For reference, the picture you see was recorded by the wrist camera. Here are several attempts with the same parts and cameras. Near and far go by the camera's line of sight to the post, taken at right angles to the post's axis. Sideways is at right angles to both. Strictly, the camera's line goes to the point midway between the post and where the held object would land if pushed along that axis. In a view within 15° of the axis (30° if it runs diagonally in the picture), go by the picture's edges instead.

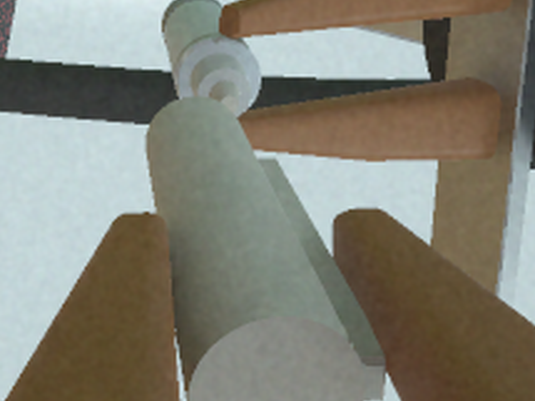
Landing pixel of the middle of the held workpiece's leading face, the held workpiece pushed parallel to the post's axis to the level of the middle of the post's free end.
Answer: (182, 96)

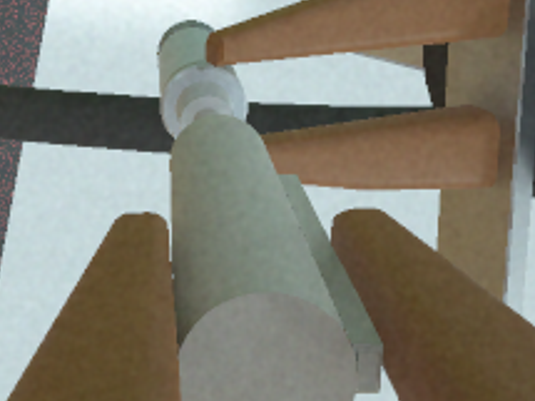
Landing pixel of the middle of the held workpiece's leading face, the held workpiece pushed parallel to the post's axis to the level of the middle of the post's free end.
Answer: (207, 119)

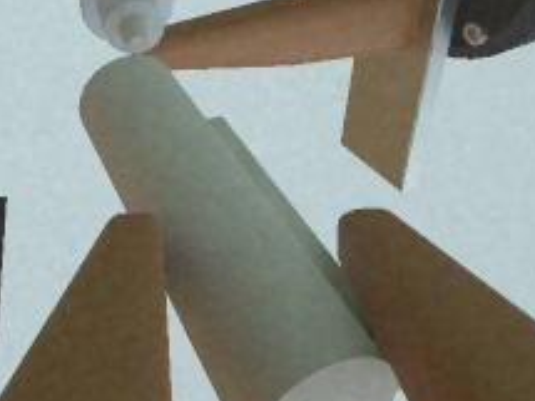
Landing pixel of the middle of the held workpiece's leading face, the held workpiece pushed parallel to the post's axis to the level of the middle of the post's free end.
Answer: (116, 47)

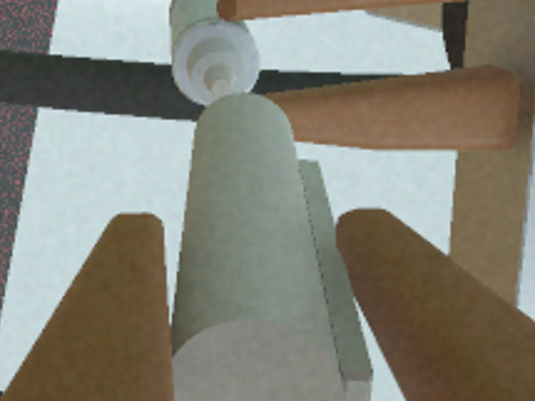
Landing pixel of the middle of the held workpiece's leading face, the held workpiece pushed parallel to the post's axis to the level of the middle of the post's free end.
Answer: (232, 98)

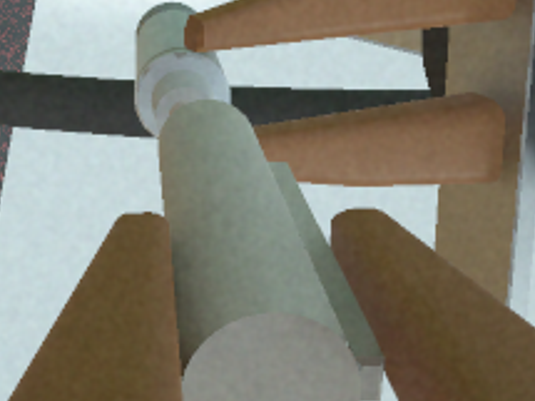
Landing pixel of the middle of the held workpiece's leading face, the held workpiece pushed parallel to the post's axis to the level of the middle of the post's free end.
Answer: (202, 129)

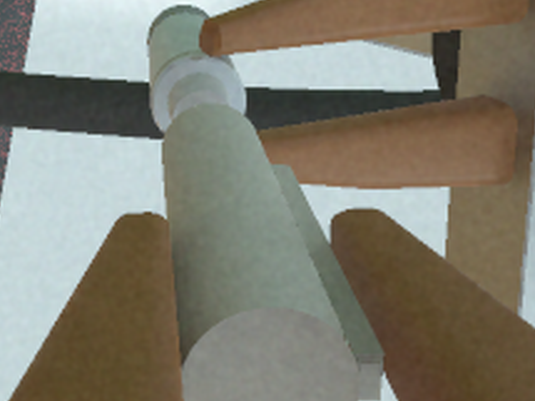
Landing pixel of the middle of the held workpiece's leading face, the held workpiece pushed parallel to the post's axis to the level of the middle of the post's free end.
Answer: (205, 131)

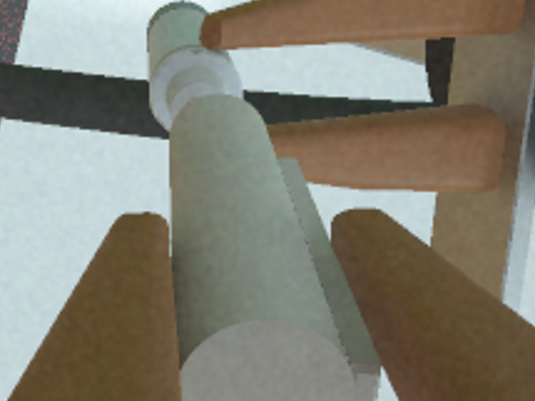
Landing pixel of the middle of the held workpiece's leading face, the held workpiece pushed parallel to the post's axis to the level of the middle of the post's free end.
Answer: (211, 117)

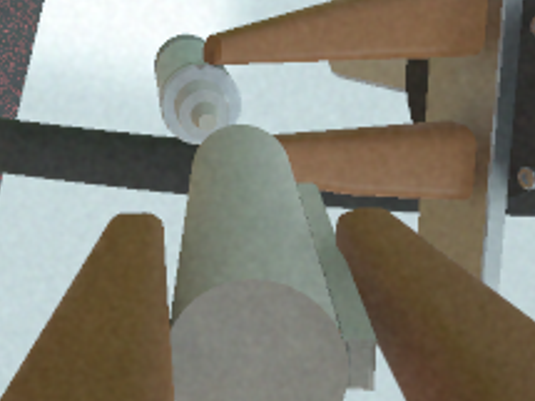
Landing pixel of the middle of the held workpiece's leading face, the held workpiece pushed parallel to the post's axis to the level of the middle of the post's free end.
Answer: (219, 122)
